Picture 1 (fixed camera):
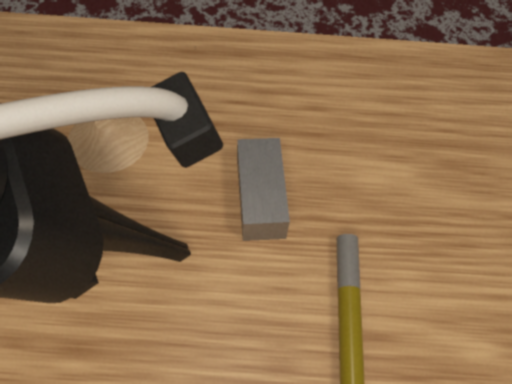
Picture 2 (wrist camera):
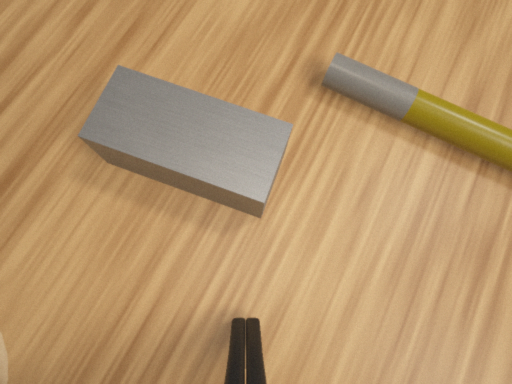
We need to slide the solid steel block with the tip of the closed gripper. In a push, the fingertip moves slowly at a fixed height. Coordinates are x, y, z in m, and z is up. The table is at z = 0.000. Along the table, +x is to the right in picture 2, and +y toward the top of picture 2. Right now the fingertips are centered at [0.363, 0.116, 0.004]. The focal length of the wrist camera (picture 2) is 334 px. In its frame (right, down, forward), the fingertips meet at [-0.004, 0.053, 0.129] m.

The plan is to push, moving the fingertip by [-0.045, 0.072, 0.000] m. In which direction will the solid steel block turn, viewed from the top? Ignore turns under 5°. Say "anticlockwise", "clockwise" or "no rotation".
clockwise

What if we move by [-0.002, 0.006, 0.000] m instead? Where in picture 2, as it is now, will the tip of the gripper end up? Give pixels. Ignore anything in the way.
[239, 310]
